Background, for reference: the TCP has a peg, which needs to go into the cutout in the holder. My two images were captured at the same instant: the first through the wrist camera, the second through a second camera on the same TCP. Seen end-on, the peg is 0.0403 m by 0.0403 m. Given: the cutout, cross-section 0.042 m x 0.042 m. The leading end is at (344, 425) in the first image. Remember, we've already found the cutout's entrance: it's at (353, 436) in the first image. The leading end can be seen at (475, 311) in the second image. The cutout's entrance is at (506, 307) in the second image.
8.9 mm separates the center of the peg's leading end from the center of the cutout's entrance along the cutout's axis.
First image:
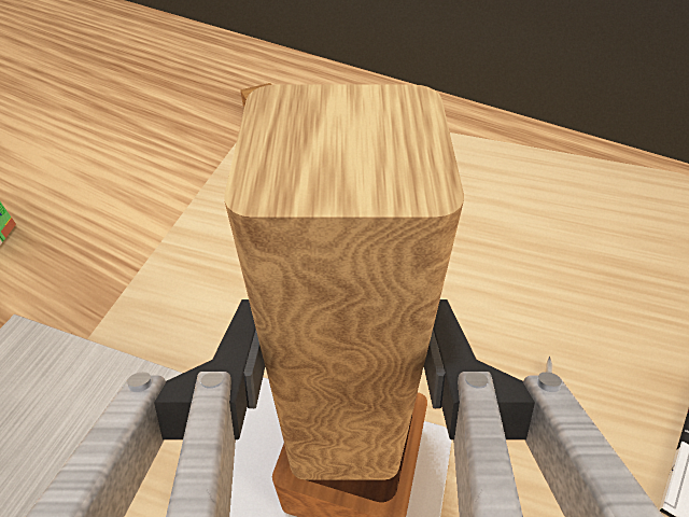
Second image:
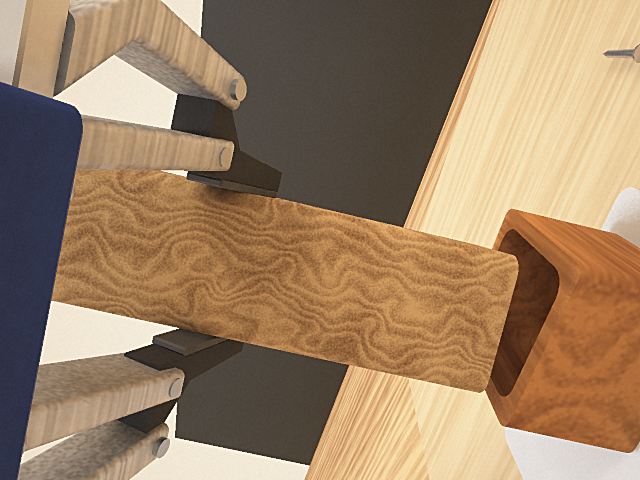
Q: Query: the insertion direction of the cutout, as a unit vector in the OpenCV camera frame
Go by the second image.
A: [0.97, 0.23, 0.05]
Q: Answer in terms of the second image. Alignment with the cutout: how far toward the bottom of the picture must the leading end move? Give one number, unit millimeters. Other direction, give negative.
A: -3.4
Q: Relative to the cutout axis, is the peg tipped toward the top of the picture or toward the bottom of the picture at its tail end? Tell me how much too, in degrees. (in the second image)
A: down, 0.1°
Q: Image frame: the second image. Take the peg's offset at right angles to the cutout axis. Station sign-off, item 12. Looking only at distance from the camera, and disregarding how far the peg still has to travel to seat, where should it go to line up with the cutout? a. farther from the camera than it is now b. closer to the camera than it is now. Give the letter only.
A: b
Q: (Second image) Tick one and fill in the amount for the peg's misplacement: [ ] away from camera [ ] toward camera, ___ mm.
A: Away from camera, 1.5 mm
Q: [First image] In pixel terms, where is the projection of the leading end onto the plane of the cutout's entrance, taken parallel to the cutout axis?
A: (344, 434)
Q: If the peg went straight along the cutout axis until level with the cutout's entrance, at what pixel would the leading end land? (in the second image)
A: (502, 317)
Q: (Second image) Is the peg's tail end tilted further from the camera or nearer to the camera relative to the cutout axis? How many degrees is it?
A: nearer, 0.3°
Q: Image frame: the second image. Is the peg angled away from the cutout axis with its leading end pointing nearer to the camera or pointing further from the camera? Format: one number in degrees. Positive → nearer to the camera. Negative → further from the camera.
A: -0.3
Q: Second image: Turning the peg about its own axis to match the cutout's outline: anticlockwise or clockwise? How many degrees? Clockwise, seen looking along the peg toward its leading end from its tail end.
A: clockwise, 16.1°
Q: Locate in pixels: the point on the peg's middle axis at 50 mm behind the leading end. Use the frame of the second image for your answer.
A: (320, 276)
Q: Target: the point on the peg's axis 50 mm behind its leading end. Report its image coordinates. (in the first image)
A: (344, 361)
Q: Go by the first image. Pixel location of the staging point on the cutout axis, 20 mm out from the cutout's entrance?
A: (354, 415)
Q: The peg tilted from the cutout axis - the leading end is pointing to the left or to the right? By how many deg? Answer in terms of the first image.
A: right, 0.1°
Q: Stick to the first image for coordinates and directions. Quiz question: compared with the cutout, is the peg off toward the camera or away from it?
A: Away from it
